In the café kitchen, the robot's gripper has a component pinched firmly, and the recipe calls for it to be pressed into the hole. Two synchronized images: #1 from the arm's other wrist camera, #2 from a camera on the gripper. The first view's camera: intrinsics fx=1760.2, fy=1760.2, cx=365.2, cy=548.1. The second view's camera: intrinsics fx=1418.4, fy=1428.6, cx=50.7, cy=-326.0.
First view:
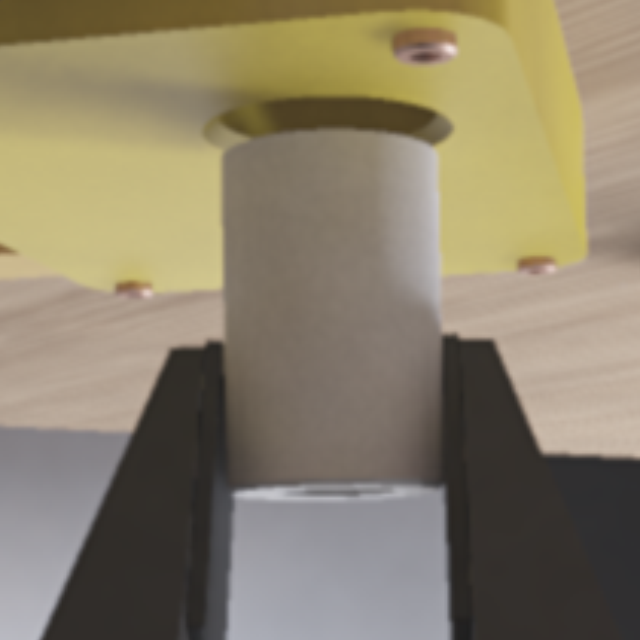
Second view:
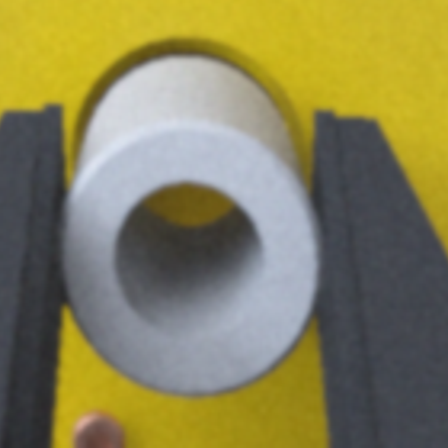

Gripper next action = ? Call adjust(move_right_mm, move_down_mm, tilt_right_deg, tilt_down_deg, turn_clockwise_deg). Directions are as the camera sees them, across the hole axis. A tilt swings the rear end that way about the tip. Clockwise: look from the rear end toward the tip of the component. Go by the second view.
adjust(0.0, 0.0, 0, 0, 0)
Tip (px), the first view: (328, 159)
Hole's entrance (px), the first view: (328, 132)
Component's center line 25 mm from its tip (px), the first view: (336, 479)
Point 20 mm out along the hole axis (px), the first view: (333, 387)
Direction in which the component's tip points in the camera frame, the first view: [-0.02, -1.00, 0.03]
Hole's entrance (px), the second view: (188, 158)
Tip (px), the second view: (188, 164)
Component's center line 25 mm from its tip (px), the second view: (188, 254)
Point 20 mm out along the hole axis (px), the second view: (188, 224)
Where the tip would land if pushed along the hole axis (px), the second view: (188, 158)
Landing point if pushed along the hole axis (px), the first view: (328, 132)
